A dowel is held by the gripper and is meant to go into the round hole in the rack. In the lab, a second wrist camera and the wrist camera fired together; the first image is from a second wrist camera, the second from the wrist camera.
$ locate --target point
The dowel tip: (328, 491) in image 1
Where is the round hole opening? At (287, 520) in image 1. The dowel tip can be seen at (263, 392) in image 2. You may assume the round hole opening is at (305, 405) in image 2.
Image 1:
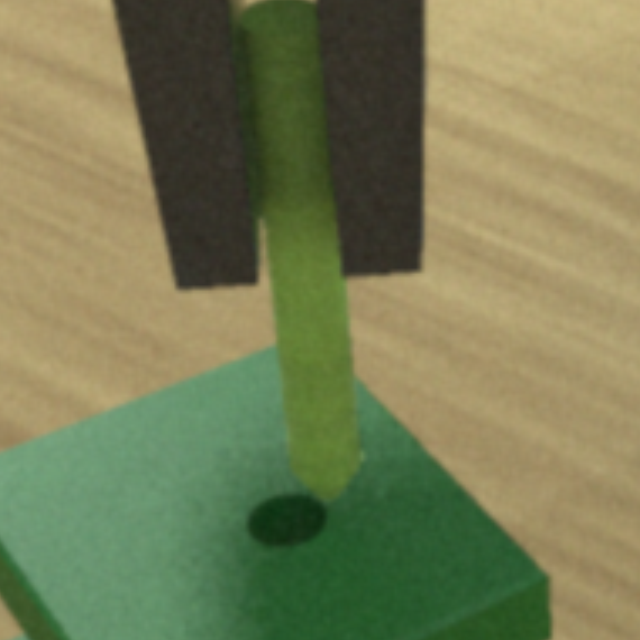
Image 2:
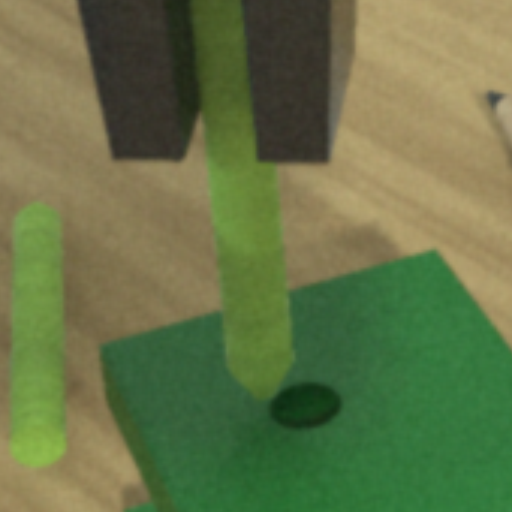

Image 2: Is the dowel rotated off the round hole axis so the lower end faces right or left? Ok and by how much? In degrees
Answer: 0 deg
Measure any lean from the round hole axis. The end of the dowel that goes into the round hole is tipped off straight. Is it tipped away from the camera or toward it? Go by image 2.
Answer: toward
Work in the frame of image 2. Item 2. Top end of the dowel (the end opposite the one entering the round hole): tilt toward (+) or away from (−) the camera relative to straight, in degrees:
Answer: -2°
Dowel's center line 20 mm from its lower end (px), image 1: (302, 230)
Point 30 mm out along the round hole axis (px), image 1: (239, 103)
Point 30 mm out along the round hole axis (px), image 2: (271, 17)
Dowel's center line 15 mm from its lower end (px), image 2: (245, 201)
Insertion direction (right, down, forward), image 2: [-0.02, 0.86, 0.50]
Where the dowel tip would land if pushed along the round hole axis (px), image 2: (265, 410)
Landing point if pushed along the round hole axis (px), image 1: (330, 510)
